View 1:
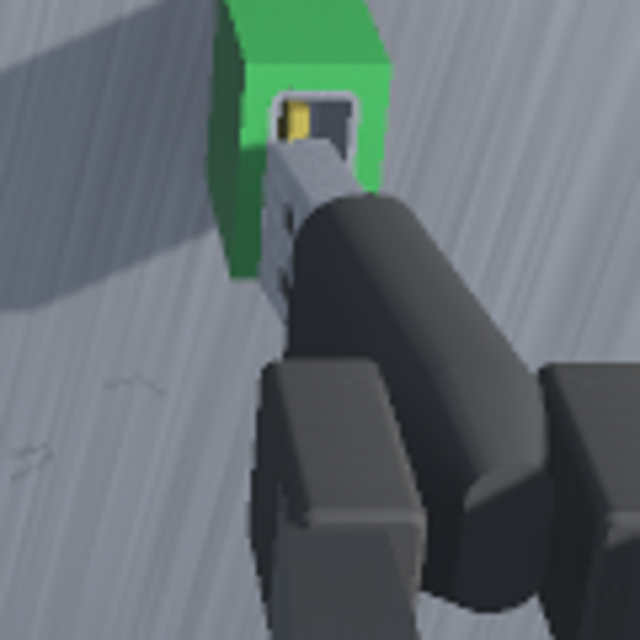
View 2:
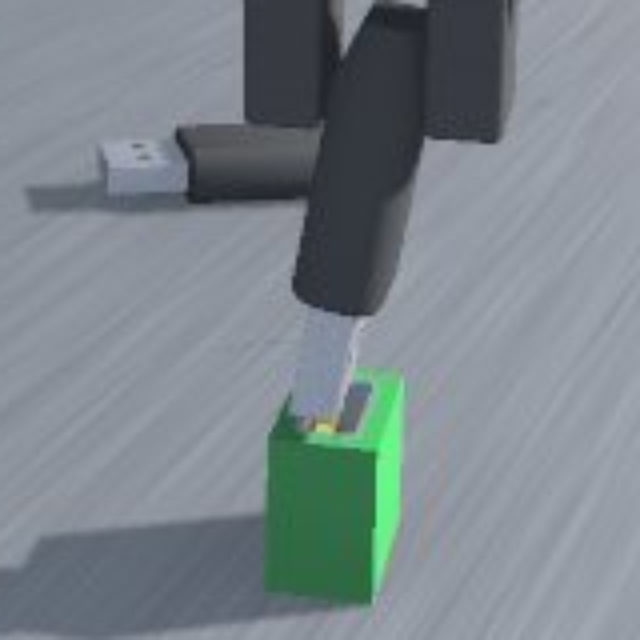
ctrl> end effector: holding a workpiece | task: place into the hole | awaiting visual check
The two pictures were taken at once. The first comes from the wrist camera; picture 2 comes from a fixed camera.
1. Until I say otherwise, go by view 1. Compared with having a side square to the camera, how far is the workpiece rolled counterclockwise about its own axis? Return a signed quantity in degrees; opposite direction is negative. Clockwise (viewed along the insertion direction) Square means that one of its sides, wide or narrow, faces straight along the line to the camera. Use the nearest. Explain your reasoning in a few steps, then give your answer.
Across its tip, its midline runs from (262, 212) to (321, 208)
Square to the camera, that would run from (265, 226) to (318, 194)
So it's rolled about 32° clockwise
So: -32

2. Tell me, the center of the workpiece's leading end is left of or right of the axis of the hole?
Left

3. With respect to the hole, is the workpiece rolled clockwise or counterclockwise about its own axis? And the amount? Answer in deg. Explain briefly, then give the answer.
Across its tip, its midline runs from (262, 212) to (321, 208)
Matched to the hole, that would run from (262, 212) to (321, 208)
So it's rolled about 0°
So: 0°

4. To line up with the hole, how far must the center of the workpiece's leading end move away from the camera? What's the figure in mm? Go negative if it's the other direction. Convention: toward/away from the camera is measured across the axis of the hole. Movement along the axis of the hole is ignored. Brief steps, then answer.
View 1: tip at (292, 210), hole at (309, 174)
View 2: tip at (320, 396), hole at (338, 406)
Let g be the gap along the axis, d the offset away from view 1's camera, and s the offset to the right in view 1
s ≈ -2.0 mm
In view 1 it looks 2.1 mm out along the axis: 0.51 g + 0.86 d + 0.01 s = 2.1
In view 2 it looks 0.9 mm out along the axis: 0.91 g - 0.4 d + 0.07 s = 0.9
Solving: g = 1.8 mm, d = 1.4 mm
So: -1.4

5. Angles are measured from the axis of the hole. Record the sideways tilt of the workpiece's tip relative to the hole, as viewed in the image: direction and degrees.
Left, 9°
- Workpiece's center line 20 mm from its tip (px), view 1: (388, 359)
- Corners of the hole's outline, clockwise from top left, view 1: (280, 97), (352, 97), (338, 249), (267, 249)
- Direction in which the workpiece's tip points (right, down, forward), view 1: [-0.17, -0.39, 0.91]
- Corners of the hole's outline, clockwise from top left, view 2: (322, 378), (374, 383), (354, 436), (300, 430)
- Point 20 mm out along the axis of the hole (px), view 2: (342, 213)
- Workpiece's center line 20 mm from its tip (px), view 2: (359, 207)
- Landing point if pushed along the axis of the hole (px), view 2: (320, 413)
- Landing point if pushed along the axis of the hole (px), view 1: (288, 198)

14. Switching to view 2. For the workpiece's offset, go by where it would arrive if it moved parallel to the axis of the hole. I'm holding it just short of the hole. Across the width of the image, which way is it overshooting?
To the left.

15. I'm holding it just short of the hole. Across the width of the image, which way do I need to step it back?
To the right.

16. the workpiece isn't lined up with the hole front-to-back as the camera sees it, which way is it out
forward, toward the camera

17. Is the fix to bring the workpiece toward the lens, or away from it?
Away from the lens, 1.8 mm.
